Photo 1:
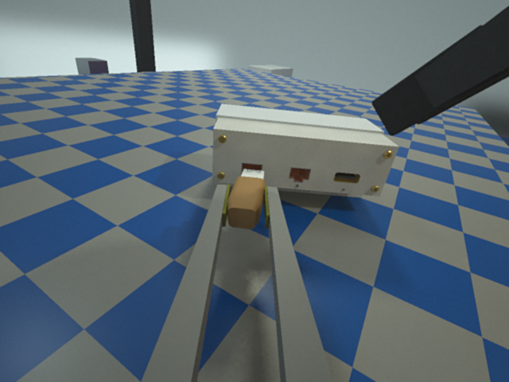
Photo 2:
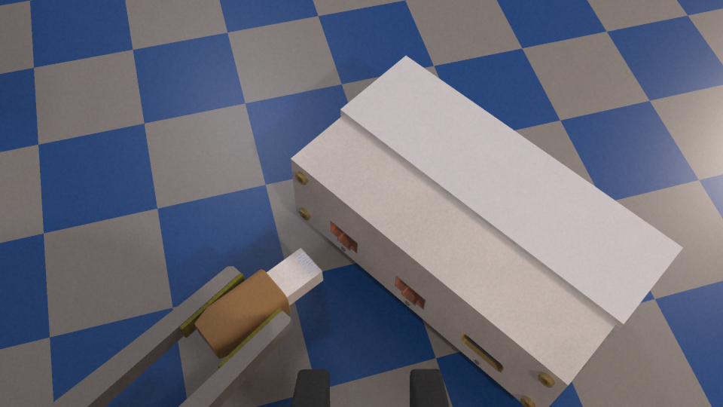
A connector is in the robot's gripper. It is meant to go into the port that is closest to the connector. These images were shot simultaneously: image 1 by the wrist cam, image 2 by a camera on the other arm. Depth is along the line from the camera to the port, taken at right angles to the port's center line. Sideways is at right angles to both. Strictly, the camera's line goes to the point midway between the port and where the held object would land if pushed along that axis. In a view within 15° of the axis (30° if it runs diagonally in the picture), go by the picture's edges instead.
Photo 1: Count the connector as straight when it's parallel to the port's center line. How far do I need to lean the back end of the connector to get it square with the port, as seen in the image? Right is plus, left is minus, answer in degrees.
7°

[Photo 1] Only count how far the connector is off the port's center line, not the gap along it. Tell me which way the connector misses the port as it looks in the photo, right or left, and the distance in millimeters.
Right, 1 millimeter

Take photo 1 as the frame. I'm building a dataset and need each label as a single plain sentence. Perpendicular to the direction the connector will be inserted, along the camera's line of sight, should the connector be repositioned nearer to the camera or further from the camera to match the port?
It should be repositioned further from the camera.
